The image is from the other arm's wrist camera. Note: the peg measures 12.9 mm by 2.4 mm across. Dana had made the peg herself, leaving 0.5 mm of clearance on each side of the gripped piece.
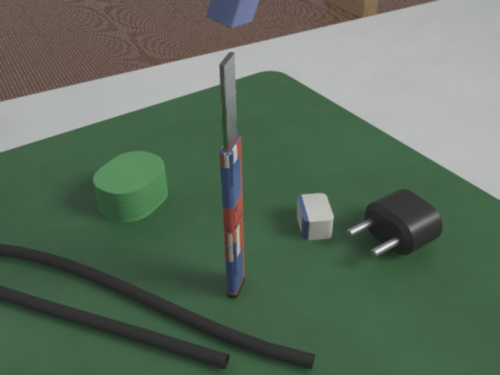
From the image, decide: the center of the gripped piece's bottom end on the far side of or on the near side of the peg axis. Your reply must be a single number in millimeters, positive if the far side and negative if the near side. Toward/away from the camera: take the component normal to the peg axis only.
3.9
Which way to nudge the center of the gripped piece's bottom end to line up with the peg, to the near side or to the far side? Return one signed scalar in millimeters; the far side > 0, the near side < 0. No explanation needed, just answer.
-3.9
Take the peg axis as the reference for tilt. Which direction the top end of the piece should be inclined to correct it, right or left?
It should be inclined to the left.
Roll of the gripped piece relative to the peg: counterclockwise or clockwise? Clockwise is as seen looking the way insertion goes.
Clockwise
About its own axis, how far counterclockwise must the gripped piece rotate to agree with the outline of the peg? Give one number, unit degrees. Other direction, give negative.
6
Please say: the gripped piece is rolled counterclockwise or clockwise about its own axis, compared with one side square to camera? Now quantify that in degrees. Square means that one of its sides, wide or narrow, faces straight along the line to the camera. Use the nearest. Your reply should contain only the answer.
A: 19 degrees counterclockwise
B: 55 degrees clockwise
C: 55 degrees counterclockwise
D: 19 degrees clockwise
D
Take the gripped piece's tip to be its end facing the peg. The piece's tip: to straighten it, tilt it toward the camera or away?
Away, by 6°.
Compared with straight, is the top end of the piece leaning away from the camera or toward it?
Away
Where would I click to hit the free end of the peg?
(227,58)
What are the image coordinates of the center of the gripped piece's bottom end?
(229,19)
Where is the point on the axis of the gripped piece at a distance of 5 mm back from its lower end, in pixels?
(233,6)
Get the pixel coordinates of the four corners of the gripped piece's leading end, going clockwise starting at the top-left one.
(204,16), (227,10), (252,21), (231,28)
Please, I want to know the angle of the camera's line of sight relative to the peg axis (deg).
66
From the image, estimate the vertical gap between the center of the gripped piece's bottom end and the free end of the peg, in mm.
13.8
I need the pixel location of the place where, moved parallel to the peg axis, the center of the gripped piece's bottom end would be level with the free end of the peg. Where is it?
(230,54)
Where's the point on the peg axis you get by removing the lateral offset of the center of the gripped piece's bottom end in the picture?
(225,23)
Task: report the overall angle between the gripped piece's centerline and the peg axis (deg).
20
